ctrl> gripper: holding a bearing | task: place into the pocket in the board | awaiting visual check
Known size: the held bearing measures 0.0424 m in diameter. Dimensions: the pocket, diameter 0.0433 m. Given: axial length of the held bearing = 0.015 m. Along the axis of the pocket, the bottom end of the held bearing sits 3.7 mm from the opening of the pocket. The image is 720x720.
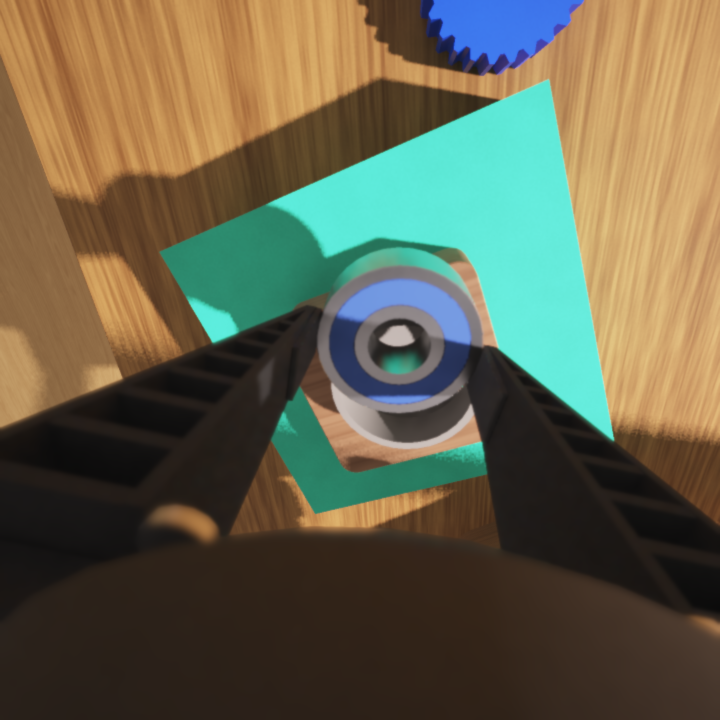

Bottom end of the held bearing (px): (397, 321)
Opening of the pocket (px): (405, 388)
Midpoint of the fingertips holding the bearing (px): (396, 348)
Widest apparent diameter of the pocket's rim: 135 px
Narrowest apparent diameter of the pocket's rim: 117 px
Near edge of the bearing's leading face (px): (399, 247)
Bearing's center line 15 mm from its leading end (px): (399, 346)
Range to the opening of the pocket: 13.1 cm
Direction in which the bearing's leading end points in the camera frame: [0.04, -0.50, 0.86]
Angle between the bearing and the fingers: 5°
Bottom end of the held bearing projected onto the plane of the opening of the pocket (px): (398, 316)
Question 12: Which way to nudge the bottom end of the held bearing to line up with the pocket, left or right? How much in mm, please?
Right, 2.9 mm
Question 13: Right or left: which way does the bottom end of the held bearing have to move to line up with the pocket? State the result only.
Right
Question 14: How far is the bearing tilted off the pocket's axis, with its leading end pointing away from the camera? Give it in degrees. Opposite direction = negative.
-4
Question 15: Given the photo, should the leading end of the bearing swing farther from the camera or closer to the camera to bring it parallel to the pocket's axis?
Farther
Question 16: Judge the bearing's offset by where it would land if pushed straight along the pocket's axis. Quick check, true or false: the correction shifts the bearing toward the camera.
False
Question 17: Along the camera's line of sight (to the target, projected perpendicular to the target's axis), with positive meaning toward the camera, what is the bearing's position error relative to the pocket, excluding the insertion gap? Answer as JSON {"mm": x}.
{"mm": 24.3}
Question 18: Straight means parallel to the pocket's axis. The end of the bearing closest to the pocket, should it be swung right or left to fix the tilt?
It should be swung right.
